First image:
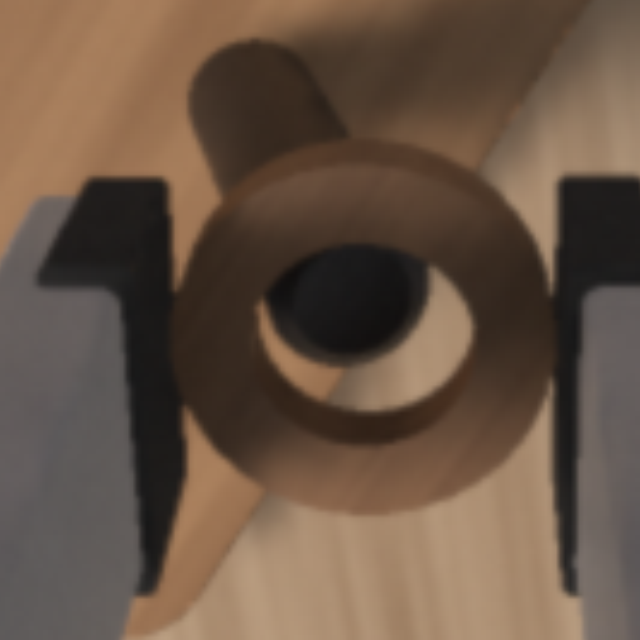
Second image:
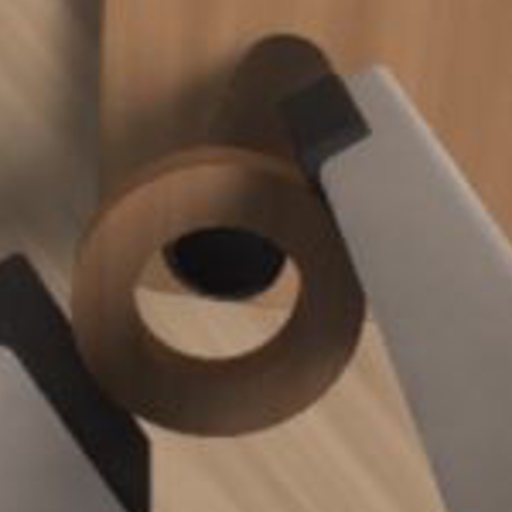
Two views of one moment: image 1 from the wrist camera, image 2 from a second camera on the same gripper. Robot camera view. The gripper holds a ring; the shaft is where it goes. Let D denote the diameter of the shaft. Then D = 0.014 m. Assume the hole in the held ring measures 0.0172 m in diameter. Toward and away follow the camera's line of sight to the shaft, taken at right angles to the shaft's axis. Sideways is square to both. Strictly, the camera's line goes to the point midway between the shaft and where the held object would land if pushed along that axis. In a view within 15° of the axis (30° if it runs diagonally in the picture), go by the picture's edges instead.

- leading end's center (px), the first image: [366, 313]
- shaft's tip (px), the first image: [353, 300]
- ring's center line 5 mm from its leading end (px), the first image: [363, 339]
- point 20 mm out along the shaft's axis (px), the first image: [407, 406]
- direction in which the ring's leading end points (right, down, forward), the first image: [-0.02, -0.40, 0.92]
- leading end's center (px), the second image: [216, 283]
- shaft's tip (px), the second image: [220, 254]
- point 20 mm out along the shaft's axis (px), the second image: [184, 348]
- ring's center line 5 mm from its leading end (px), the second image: [218, 301]
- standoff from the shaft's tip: 4.9 mm
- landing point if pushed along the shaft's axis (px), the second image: [224, 261]
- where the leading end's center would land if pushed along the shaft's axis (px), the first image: [353, 290]

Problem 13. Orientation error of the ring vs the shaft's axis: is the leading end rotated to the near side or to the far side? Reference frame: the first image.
far side

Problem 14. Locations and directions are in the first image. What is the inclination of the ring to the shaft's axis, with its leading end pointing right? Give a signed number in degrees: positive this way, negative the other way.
13

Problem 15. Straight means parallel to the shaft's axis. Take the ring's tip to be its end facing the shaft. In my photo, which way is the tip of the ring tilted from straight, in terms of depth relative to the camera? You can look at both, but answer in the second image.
Away from the camera

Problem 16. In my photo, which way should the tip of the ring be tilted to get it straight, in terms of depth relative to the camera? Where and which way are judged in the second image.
Toward the camera
